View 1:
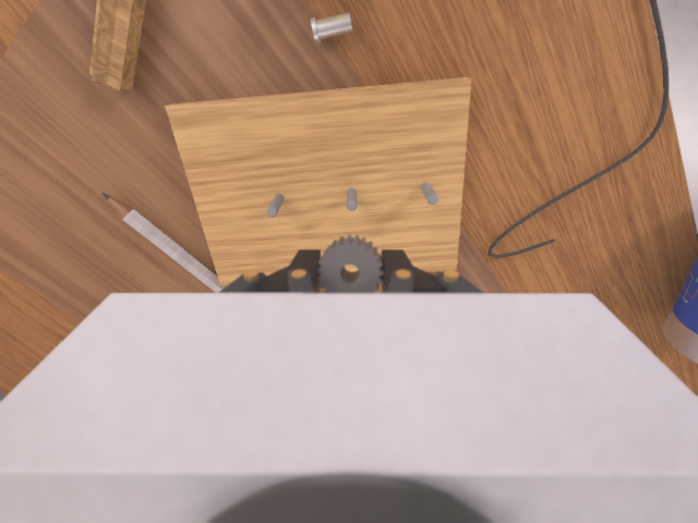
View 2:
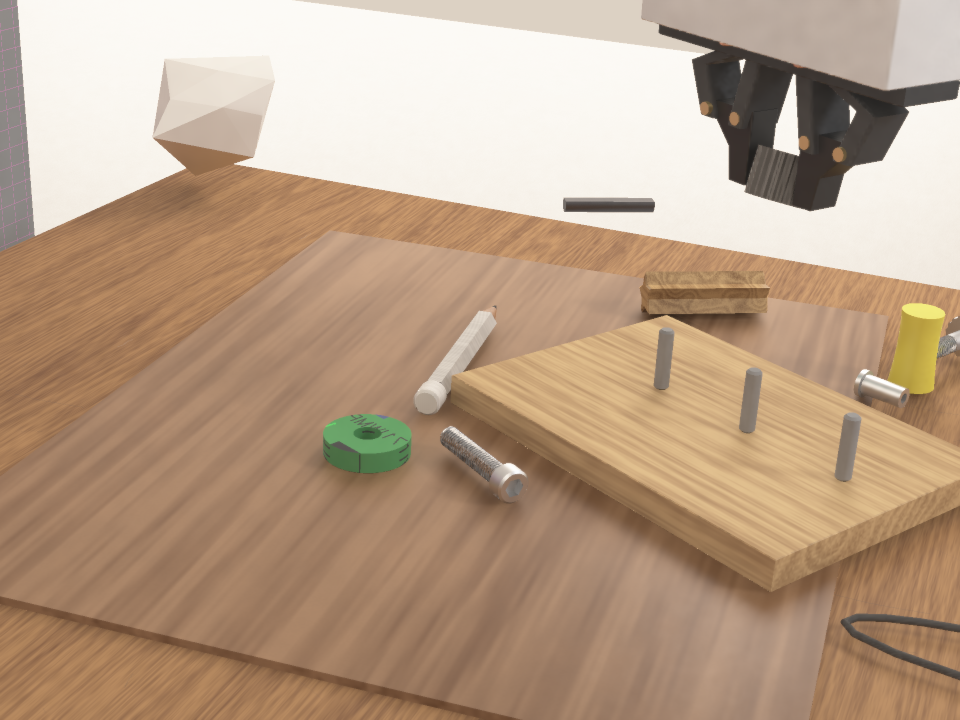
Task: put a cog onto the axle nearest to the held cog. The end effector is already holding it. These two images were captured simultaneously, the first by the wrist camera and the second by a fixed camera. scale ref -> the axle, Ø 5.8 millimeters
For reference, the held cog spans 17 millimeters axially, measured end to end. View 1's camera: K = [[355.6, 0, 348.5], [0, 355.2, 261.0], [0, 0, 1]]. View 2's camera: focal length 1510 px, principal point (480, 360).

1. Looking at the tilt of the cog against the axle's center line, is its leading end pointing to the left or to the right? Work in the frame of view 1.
Right

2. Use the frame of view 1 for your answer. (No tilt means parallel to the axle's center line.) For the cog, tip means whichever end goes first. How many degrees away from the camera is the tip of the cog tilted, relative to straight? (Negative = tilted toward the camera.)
17°

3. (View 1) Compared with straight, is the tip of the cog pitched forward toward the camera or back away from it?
The tip is pitched back away from the camera.

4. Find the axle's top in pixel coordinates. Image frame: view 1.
(351, 206)

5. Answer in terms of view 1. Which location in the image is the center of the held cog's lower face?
(352, 263)

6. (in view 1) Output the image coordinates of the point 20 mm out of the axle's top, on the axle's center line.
(351, 220)

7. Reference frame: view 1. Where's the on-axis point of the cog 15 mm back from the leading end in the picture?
(350, 272)

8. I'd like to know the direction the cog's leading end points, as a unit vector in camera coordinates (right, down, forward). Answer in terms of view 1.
[0.06, -0.21, 0.98]

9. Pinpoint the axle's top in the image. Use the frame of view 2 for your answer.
(754, 369)

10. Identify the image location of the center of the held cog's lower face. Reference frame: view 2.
(777, 201)

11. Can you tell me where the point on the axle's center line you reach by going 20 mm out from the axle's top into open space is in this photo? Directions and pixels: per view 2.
(761, 317)

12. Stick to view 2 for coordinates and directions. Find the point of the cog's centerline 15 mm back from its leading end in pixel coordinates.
(790, 158)

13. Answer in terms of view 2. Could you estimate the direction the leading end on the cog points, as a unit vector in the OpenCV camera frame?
[-0.26, 0.95, 0.18]

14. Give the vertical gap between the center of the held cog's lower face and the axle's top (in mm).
62.6 mm

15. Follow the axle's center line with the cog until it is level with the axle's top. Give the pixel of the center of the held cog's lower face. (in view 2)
(754, 369)

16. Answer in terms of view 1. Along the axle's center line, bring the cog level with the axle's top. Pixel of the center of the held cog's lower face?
(351, 206)
